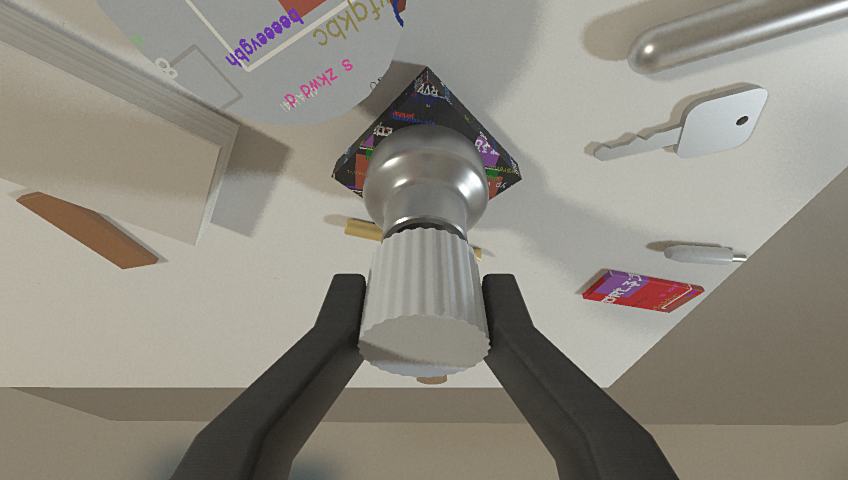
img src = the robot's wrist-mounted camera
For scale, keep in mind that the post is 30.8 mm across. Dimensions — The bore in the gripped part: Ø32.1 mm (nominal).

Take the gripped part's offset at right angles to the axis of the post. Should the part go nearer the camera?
Yes

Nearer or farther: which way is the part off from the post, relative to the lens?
Farther

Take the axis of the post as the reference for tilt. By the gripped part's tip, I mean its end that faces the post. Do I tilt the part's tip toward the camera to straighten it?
Yes.

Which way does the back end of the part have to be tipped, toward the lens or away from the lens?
Away from the lens

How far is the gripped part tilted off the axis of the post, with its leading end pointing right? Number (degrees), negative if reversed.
-1.1

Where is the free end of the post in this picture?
(424, 247)

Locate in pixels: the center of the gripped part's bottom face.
(424, 266)

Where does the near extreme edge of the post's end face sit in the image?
(425, 217)

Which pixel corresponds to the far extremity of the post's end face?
(423, 272)

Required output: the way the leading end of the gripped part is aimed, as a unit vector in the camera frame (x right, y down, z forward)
[0.00, -0.70, 0.71]

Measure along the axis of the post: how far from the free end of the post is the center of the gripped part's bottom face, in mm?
8 mm
